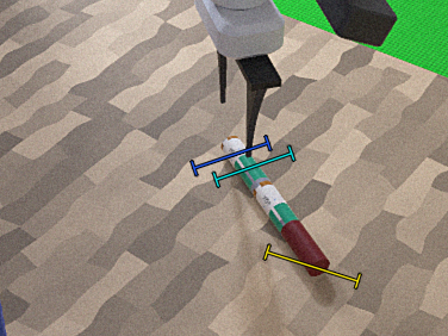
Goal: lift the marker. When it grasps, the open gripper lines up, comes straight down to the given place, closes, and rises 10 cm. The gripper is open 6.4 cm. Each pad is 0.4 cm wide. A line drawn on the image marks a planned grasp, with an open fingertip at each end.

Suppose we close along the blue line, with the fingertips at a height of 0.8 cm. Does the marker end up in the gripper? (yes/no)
yes
